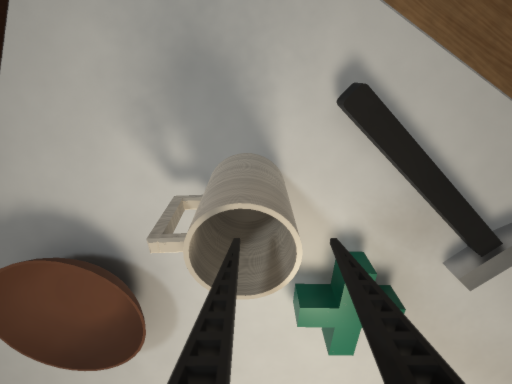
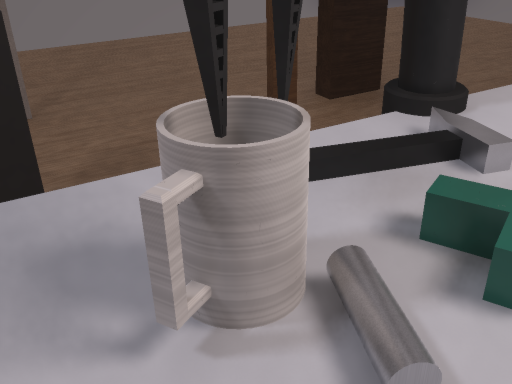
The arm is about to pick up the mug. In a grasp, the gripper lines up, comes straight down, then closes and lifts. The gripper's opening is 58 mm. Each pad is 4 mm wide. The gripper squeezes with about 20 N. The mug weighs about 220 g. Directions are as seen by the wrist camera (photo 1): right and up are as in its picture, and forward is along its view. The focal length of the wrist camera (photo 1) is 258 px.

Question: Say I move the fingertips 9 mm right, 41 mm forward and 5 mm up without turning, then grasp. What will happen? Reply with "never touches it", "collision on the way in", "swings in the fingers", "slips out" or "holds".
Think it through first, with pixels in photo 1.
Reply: Open fingertips: (254, 224) and (326, 224)
Their height above the table: 52 mm
Way in: clear.
The fingers overlap it by 48 mm from their tips.
Width at the pads: 5 mm
Once gripped, the pads press on it head-on.
Weight: about 220 g
Center of mass: (237, 212), 42 mm horizontally from the middle of where it's gripped
The pads can hold that.
Answer: holds

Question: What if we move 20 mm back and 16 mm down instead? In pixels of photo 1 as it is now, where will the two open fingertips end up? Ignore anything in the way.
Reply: (238, 274) and (339, 274)

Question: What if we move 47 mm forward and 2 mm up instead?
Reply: (243, 227) and (313, 227)
